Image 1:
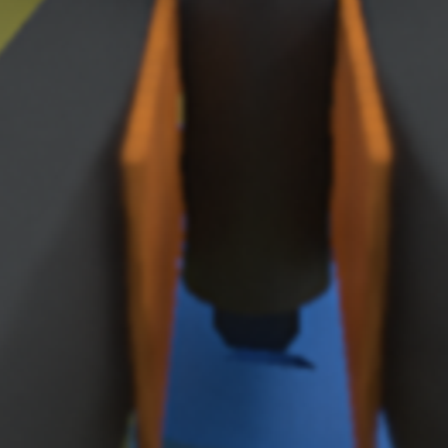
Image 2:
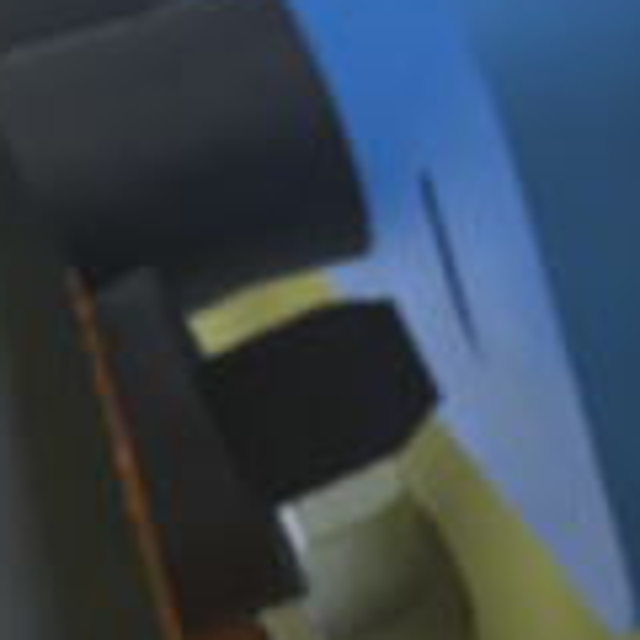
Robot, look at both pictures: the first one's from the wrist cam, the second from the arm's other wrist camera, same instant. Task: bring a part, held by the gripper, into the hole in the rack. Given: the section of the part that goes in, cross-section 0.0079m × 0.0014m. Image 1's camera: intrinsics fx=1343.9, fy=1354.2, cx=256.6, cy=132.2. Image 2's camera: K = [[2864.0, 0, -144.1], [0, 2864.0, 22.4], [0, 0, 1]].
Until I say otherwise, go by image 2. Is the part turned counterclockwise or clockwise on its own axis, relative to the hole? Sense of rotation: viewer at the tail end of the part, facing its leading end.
Clockwise

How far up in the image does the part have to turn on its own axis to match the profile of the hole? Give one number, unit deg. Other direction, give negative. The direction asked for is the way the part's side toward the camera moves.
9.8

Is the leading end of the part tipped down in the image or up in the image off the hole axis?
Up

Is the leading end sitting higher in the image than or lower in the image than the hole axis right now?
Lower

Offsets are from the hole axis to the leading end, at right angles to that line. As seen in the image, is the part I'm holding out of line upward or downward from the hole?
downward

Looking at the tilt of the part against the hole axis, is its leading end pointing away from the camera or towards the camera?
Towards

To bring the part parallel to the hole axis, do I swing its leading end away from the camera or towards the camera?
Away
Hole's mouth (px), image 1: (270, 358)
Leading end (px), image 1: (257, 348)
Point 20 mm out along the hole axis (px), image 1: (307, 171)
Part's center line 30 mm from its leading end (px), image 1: (257, 24)
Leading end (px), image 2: (416, 341)
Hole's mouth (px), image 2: (448, 262)
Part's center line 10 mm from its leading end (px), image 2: (166, 458)
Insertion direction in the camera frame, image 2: [0.93, -0.35, 0.04]
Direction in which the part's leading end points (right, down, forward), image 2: [0.89, -0.44, -0.12]
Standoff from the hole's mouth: 2.3 mm
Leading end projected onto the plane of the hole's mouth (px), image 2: (475, 318)
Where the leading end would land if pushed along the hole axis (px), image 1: (253, 368)

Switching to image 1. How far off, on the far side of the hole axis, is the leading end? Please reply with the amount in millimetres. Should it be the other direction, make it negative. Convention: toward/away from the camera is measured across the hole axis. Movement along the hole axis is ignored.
-1.9

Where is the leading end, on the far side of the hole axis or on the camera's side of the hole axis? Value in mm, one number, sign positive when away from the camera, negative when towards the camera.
-1.9
